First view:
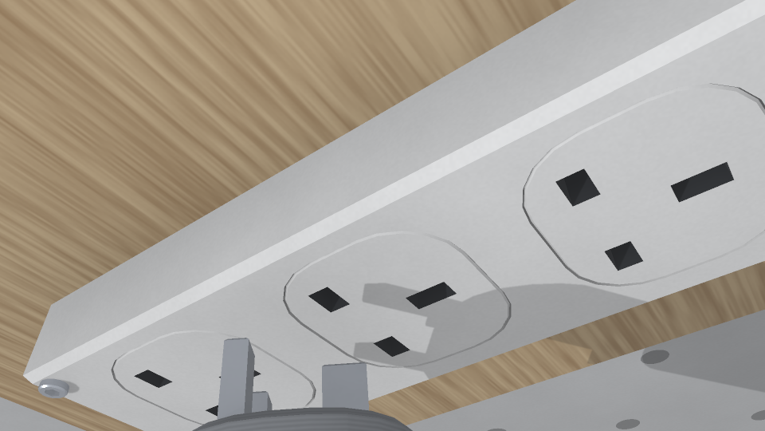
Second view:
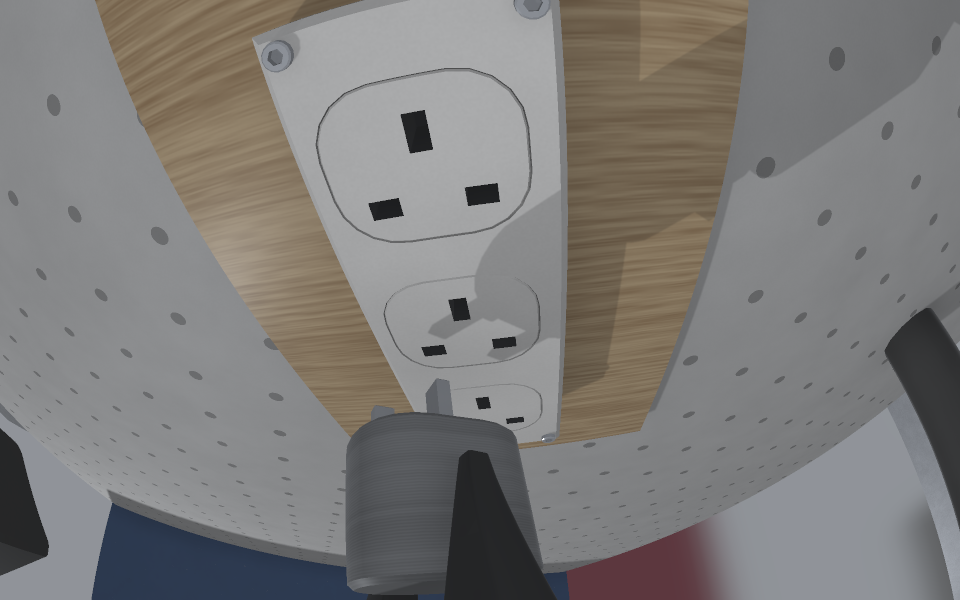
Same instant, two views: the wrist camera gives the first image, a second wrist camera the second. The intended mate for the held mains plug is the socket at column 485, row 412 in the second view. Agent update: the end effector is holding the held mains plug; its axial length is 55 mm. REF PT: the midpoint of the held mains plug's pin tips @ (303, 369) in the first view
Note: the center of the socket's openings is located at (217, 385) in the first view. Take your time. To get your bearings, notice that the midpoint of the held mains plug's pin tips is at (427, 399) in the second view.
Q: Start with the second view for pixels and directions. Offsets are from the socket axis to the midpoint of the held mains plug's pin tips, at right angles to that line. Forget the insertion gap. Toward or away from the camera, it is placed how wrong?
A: Too much toward the camera
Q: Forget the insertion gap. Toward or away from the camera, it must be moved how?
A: Away from the camera
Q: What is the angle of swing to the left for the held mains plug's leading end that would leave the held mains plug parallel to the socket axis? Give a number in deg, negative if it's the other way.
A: -6
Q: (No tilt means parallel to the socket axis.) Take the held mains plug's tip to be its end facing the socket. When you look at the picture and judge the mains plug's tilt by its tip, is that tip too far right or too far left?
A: The tip is too far left.
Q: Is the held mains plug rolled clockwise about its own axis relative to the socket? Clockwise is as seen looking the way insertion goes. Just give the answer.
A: yes
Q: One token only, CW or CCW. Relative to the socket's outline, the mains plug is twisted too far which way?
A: CW
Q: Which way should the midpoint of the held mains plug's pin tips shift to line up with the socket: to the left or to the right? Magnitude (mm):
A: right, 20 mm
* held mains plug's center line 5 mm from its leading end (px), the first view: (303, 396)
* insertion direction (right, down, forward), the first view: [-0.02, -0.74, 0.67]
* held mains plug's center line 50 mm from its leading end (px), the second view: (444, 568)
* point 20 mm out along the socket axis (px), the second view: (488, 459)
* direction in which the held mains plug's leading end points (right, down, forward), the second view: [-0.14, -0.70, 0.70]
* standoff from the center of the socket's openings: 15 mm
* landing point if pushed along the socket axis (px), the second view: (429, 357)
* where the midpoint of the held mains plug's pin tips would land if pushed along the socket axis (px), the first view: (308, 300)
